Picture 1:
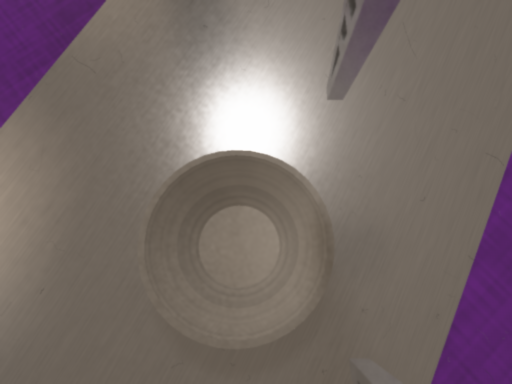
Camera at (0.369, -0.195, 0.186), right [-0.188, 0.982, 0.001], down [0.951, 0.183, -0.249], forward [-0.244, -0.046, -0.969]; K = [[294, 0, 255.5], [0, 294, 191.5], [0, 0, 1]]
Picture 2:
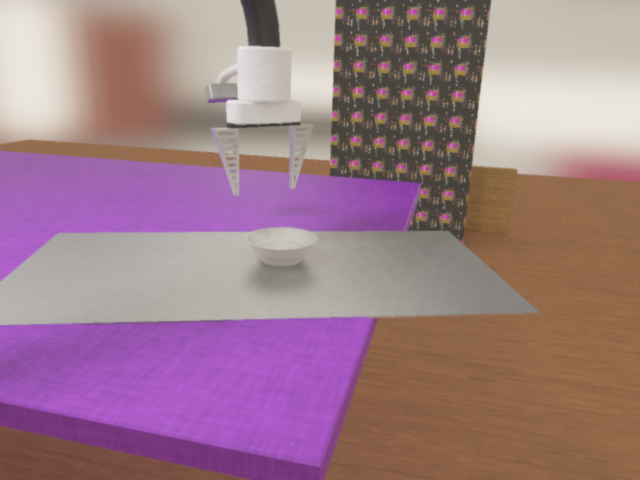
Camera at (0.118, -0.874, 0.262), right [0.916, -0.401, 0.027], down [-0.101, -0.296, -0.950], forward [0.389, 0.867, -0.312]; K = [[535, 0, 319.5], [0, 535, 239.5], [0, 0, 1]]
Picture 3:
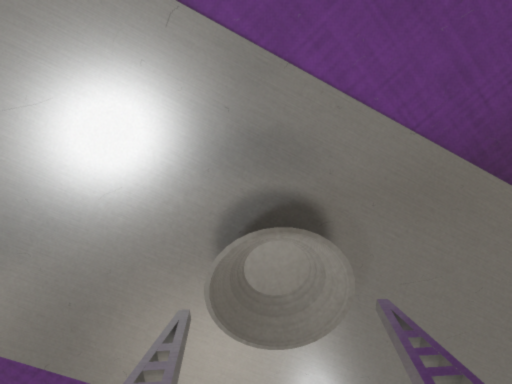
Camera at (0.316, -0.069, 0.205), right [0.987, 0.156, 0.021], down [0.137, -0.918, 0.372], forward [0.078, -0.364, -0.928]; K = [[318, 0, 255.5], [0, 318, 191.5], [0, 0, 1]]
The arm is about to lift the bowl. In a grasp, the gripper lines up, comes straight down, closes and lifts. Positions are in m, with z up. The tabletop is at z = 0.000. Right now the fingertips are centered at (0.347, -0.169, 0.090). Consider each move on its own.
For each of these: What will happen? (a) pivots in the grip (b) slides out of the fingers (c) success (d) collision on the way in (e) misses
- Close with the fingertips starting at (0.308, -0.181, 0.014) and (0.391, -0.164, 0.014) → b
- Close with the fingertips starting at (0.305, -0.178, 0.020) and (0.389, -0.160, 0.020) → b
